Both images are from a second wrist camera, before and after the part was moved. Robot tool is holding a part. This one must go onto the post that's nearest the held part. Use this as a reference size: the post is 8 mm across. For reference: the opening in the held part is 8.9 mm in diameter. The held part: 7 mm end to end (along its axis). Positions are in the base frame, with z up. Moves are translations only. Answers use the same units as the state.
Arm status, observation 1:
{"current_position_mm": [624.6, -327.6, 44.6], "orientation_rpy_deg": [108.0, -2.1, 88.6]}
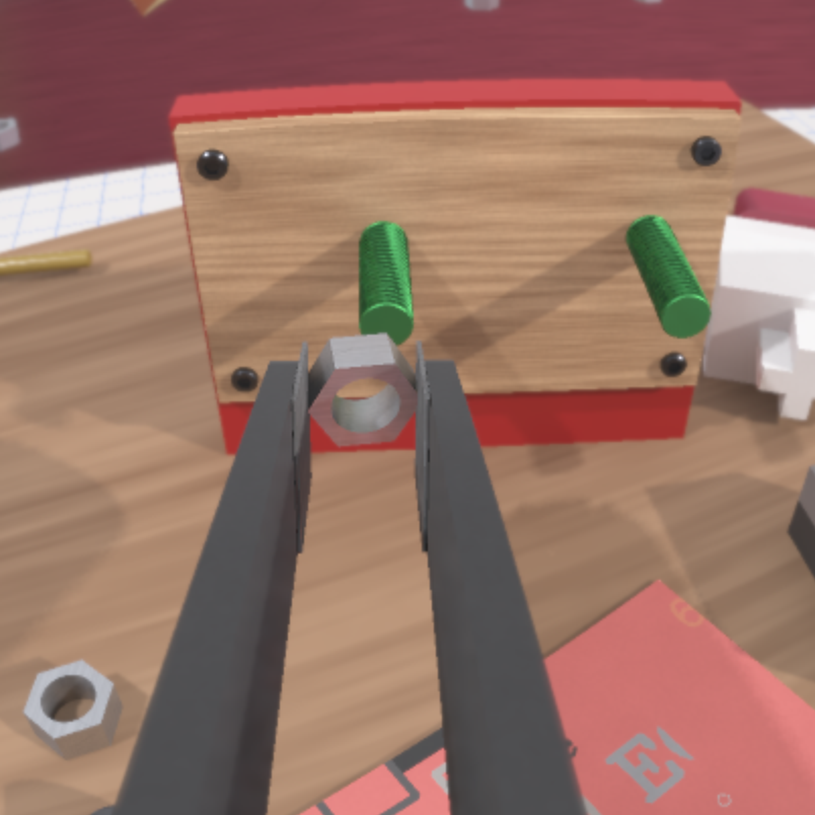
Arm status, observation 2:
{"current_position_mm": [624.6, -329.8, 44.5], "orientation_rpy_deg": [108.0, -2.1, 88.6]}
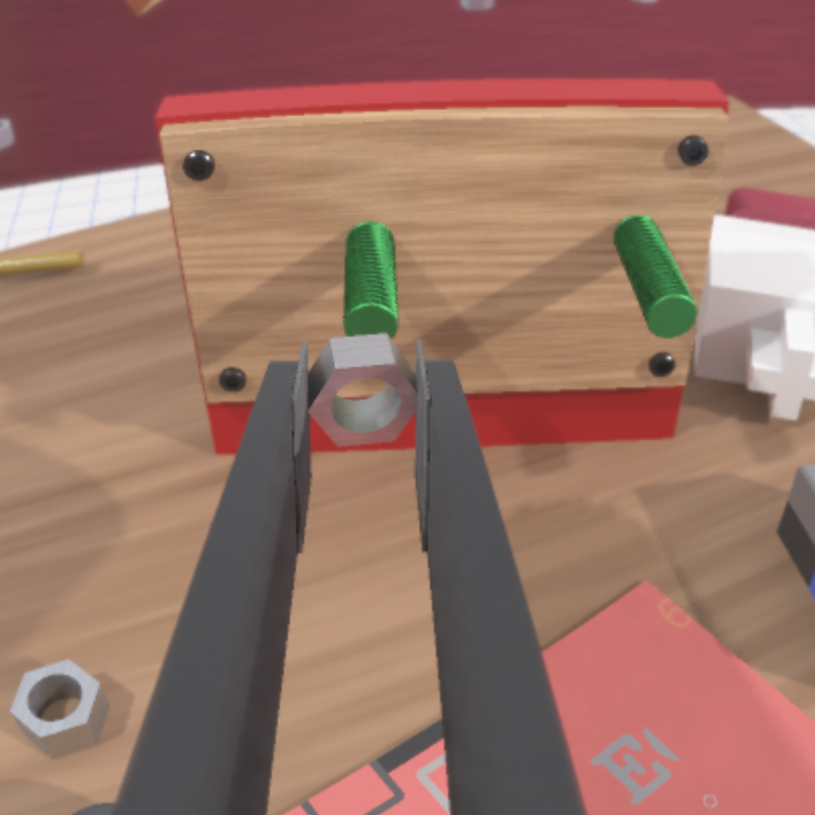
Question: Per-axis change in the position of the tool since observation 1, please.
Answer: [0.0, -2.2, -0.1]

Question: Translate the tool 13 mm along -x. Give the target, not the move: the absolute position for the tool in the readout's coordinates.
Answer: [611.6, -329.8, 44.5]
